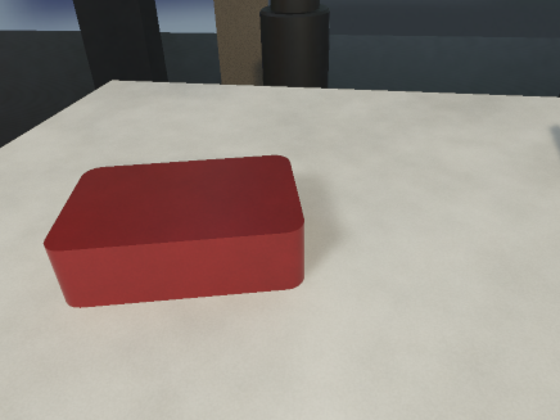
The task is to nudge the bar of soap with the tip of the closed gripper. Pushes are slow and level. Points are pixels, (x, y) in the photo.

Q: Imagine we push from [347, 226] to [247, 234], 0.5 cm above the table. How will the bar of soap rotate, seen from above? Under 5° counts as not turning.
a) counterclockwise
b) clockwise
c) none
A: c
